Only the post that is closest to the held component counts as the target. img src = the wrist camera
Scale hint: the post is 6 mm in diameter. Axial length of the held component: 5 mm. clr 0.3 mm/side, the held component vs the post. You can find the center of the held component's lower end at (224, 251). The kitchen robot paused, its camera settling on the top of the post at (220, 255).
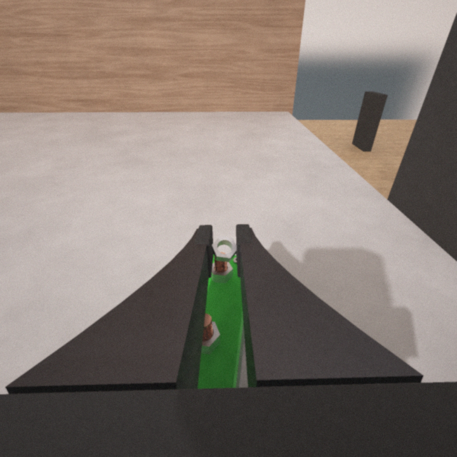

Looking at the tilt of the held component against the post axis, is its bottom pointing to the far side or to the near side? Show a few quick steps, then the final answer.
If it were straight, the held component would be seen about 51° from end-on
It's seen about 24° from end-on
Its top leans 51 - 24 = 27° to the near side, so its bottom points to the far side
Final answer: far side
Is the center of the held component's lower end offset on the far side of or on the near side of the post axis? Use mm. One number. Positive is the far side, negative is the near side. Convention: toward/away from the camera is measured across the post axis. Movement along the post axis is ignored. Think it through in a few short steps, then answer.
Bottom at (224, 251), post at (220, 255)
Gap along the axis ≈ 2.5 mm
Pushed straight on, it lands at (224, 255)
Its miss has a component of 0.2 px to the near side
Scale that way ≈ 1.45 px/mm
Offset = 0.2 / 1.45 = 0.1 mm
Final answer: -0.1
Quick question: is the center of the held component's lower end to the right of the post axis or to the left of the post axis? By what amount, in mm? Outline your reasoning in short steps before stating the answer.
Bottom at (224, 251), post at (220, 255)
Gap along the axis ≈ 2.5 mm
Pushed straight on, it lands at (224, 255)
Its miss has a component of 3.7 px right
Scale that way ≈ 2.24 px/mm
Offset = 3.7 / 2.24 = 1.7 mm
Final answer: right, 1.7 mm
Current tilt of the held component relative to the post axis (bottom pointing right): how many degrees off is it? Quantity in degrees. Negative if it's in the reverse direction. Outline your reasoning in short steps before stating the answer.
Bottom at (224, 251)
10 mm back along its center line: (225, 241)
If it were straight, that would be at (223, 232)
The difference has a component of 1.8 px right
At about 2.42 px/mm, that's 1.8 / 2.42 = 0.7 mm
Its top leans asin(0.7 / 10) = 4° that way, so its bottom points left
Final answer: -4
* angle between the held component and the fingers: 52°
